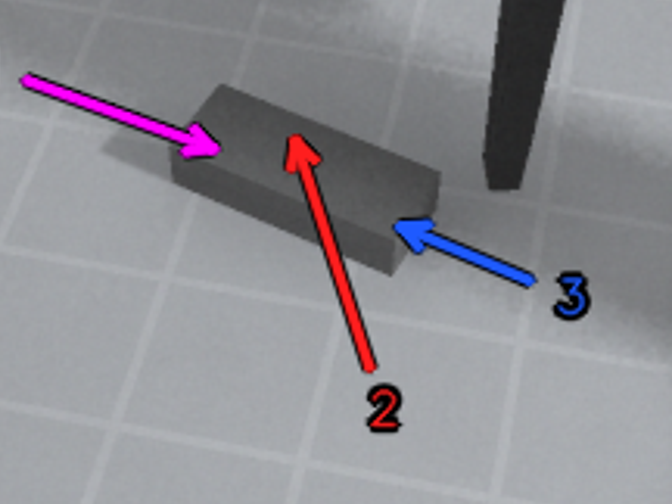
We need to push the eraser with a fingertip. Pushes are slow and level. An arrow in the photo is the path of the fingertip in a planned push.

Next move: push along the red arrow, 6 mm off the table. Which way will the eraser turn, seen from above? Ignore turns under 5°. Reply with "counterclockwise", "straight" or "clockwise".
counterclockwise
